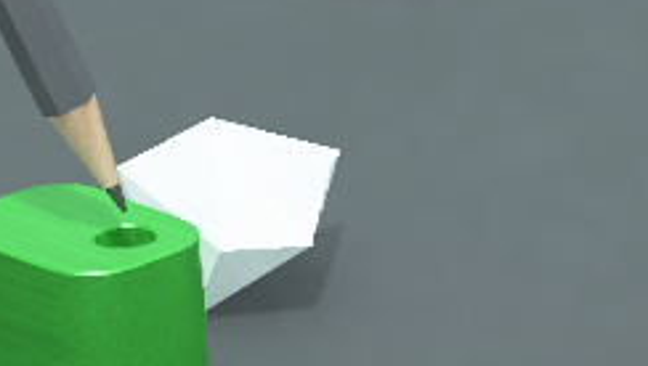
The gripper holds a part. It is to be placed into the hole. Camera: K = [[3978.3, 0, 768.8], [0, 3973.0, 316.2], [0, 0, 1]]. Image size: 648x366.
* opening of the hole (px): (125, 235)
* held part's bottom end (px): (125, 211)
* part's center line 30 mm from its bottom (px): (47, 57)
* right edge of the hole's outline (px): (156, 233)
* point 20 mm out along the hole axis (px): (117, 125)
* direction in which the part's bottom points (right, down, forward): [0.37, 0.85, 0.37]
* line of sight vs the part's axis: 73.5 deg
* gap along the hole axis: 4.8 mm
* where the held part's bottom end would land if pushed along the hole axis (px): (126, 237)
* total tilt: 21.8 deg
